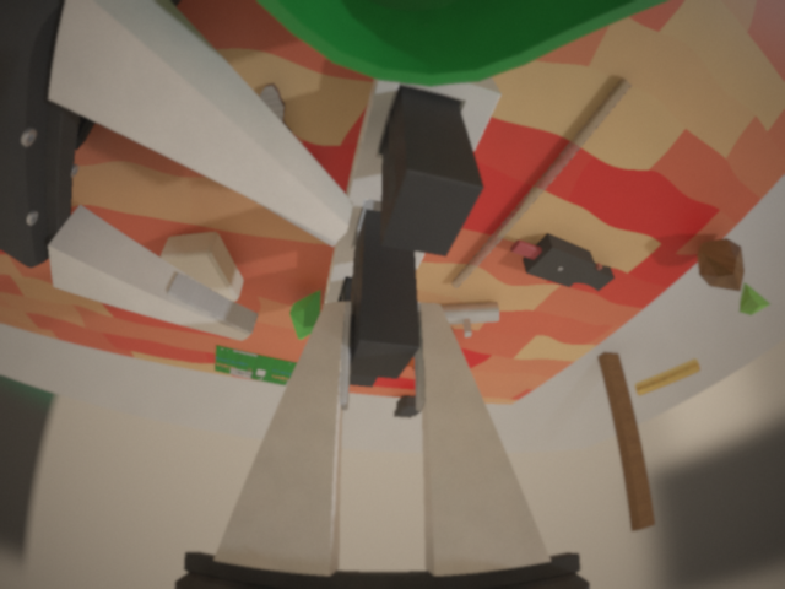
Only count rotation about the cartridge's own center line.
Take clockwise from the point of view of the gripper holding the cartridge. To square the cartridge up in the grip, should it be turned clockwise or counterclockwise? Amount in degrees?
13° counterclockwise
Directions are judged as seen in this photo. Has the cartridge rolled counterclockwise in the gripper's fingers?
no
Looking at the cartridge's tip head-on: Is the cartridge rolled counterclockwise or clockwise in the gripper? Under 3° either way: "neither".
counterclockwise
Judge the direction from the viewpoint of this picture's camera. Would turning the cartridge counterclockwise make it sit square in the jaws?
yes
